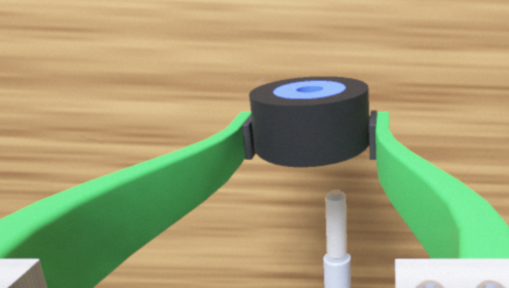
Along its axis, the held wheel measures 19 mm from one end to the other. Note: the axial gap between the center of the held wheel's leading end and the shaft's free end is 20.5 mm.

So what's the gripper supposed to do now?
Swing the held wheel's back end 2 degrees right, pivoting on its leading end. Shift the held wheel 7 mm right and 6 mm away from the camera. Then push it straight on.
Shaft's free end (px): x=335, y=192
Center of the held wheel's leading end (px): x=314, y=145
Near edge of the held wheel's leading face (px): x=313, y=168
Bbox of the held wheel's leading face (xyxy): [255, 127, 370, 168]
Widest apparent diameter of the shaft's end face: 12 px
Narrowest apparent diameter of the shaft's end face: 5 px
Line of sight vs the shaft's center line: 64 degrees
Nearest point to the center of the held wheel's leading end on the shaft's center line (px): x=334, y=138
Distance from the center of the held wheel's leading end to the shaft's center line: 9 mm
